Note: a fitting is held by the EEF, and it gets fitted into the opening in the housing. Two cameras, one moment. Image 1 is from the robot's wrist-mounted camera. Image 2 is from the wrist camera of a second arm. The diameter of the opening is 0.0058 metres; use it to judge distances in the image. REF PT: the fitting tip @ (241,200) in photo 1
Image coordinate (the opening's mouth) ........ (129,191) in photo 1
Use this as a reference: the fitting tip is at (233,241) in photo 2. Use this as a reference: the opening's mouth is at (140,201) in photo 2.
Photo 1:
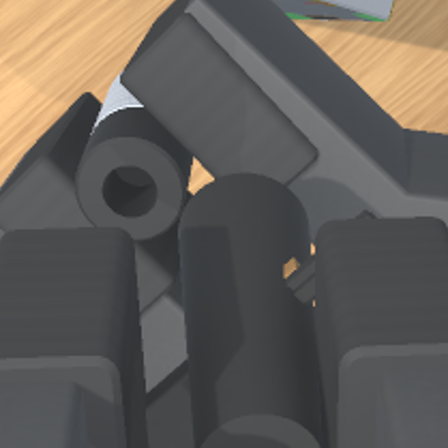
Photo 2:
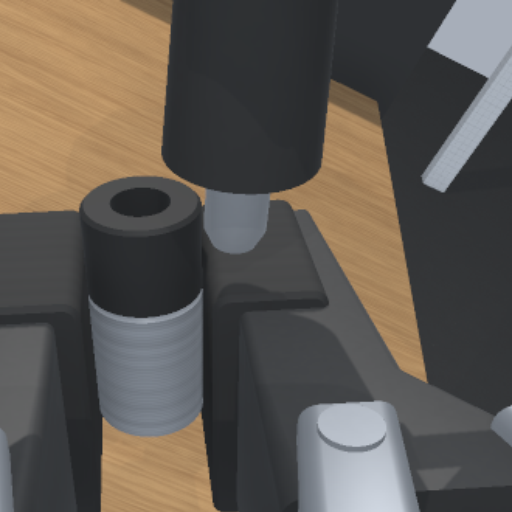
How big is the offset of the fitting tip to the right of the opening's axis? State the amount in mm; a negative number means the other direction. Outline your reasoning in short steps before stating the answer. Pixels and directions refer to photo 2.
Tip at (233,241), opening at (140,201)
Gap along the axis ≈ 0.3 mm
Pushed straight in, it lands at (233,244)
Its miss has a component of 92.2 px right
Scale that way ≈ 10.94 px/mm
Offset = 92.2 / 10.94 = 8.4 mm
Final answer: 8.4
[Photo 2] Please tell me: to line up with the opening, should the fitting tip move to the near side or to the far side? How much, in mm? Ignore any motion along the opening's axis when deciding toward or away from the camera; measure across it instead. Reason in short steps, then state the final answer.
Photo 2: tip at (233,241), opening at (140,201)
Photo 1: tip at (241,200), opening at (129,191)
Let g be the gap along the axis, d the offset away from photo 2's camera, and s the offset to the right in photo 2
s ≈ 8.4 mm
In photo 2 it looks -3.8 mm out along the axis: 0.88 g + 0.47 d - 0.03 s = -3.8
In photo 1 it looks 11.3 mm across the axis (right is positive): -0.86 d + 0.51 s = 11.3
Solving: g = 0.3 mm, d = -8.2 mm
Final answer: far side, 8.2 mm
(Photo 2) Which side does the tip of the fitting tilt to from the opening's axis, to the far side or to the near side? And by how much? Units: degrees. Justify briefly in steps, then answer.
If it were straight, the fitting would be seen about 59° from end-on
It's seen about 57° from end-on
Its tail end leans 59 - 57 = 2° to the near side, so its tip points to the far side
Final answer: far side, 2 deg
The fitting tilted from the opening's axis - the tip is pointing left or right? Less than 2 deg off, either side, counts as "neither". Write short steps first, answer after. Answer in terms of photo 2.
Tip at (233,241)
10 mm back along its center line: (243,135)
If it were straight, that would be at (235,132)
The difference has a component of 7.0 px right
At about 12.52 px/mm, that's 7.0 / 12.52 = 0.6 mm
Its tail end leans asin(0.6 / 10) = 3° that way, so its tip points left
Final answer: left
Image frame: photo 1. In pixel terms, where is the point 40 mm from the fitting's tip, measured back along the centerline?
(256,410)
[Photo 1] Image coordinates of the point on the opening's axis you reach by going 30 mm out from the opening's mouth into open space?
(87,336)
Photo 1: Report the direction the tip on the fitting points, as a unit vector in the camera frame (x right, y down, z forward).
[-0.04, -0.55, 0.83]
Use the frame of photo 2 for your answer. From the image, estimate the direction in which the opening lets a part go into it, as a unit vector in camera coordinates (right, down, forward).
[0.03, 0.78, 0.63]
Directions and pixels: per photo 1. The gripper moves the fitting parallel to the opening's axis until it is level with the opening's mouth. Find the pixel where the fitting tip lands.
(242,199)
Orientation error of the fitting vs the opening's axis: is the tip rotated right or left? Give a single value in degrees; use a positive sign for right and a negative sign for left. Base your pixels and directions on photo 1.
-4
